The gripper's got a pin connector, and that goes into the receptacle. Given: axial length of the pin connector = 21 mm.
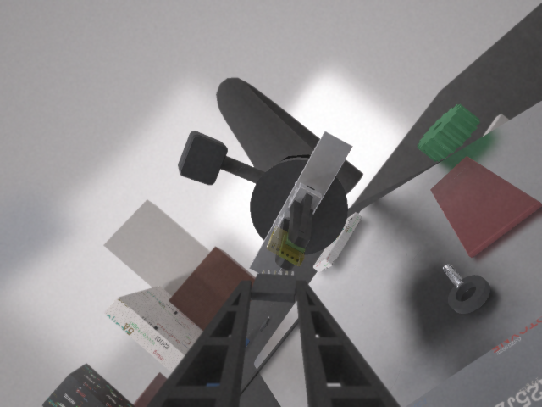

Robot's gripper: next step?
Roll the pin connector 27.6° clockwise, as seen from its rear end. Shift the pin connector 1.4 mm right and 5.1 mm closer to the camera. Then guide it straight in.
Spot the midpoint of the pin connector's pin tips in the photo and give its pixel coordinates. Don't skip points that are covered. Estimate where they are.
[278, 271]
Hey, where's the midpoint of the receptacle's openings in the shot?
[285, 254]
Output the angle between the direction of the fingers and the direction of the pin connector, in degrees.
7.0°
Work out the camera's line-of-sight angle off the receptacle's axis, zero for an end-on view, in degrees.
22.4°
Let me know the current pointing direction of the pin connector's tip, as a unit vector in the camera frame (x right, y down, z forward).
[0.11, -0.22, 0.97]
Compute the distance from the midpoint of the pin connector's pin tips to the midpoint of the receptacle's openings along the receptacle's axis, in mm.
8.8 mm
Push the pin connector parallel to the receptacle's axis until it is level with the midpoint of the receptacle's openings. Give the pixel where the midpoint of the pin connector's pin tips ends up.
[280, 263]
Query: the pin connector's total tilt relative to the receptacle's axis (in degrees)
0.1°
